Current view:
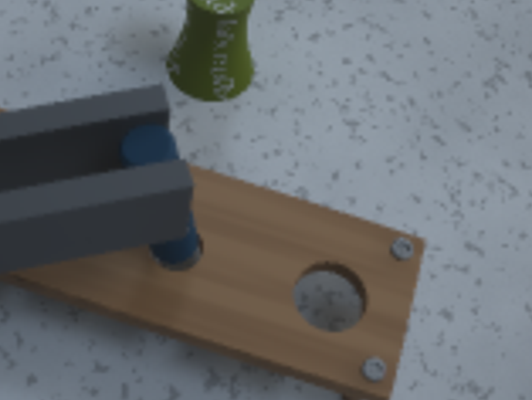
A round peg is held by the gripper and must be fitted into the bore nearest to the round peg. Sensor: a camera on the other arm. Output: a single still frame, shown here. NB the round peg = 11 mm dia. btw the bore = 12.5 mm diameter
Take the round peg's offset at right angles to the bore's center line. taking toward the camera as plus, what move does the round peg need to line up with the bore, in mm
-1.4 mm
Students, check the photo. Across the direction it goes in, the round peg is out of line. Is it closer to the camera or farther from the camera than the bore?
Closer
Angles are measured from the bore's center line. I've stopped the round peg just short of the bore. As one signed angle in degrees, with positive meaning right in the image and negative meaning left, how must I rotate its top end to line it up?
11°
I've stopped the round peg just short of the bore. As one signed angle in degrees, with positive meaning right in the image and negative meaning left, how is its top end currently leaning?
-11°
